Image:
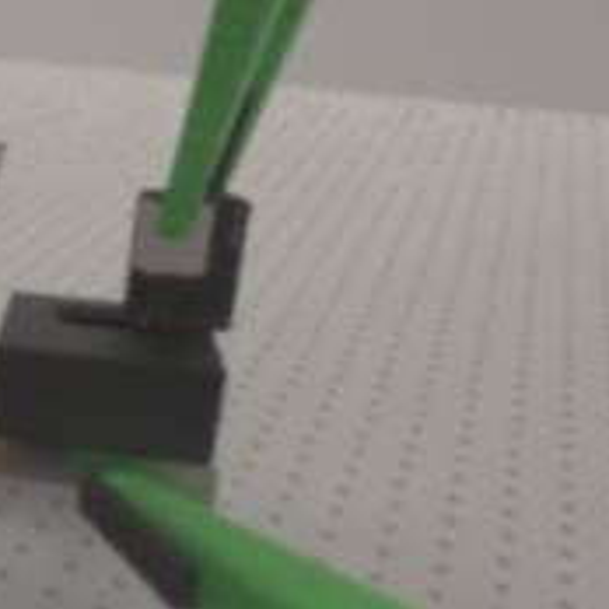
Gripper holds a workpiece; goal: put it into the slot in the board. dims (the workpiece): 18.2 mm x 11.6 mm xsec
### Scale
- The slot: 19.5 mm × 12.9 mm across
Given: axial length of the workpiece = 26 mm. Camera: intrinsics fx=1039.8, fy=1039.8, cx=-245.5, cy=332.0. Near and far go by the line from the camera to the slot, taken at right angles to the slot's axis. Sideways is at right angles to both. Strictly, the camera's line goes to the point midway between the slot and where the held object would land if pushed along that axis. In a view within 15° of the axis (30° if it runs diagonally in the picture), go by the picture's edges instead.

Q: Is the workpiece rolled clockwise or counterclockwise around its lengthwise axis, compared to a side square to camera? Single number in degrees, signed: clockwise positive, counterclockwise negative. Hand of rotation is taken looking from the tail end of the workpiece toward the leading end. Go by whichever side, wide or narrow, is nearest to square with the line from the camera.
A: -19.2

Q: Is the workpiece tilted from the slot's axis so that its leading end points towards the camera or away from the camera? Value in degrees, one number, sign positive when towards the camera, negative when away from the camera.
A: 0.0

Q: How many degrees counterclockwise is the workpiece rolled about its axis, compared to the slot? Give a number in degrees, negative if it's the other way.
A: +14.0

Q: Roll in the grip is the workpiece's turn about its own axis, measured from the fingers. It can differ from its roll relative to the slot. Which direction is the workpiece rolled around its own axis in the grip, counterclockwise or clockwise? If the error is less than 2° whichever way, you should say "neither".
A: Counterclockwise

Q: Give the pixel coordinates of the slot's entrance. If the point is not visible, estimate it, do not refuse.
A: (110, 318)

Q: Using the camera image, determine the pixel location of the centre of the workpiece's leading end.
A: (174, 324)

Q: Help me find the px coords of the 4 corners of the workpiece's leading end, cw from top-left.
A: (125, 315), (209, 319), (226, 333), (139, 329)

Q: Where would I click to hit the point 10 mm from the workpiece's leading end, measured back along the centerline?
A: (182, 274)

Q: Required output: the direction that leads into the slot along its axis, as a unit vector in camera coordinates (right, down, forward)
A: [-0.03, 0.96, 0.29]

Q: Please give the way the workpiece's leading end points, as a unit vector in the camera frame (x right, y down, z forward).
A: [-0.03, 0.96, 0.29]

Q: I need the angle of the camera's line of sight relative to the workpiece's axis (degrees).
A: 75.4

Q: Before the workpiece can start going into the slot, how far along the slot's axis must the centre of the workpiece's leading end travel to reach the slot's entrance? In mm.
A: 0.1 mm

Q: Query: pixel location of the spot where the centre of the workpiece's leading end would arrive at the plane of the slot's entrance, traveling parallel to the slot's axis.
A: (174, 324)

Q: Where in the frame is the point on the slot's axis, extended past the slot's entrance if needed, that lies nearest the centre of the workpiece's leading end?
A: (110, 317)

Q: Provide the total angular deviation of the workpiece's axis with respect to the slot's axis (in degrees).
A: 0.0
